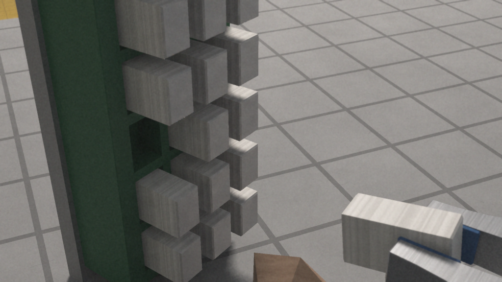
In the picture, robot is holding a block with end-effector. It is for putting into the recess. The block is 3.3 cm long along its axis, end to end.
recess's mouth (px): [146, 141]
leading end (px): [349, 226]
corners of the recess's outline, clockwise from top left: [128, 126], [158, 110], [162, 155], [134, 173]
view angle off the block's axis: 71°
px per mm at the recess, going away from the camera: 1.7
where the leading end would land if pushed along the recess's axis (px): [147, 142]
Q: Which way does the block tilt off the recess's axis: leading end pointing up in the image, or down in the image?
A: down
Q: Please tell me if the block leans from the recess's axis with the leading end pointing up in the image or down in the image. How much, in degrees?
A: 9° down
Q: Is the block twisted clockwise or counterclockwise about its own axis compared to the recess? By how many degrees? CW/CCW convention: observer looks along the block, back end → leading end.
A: 0°
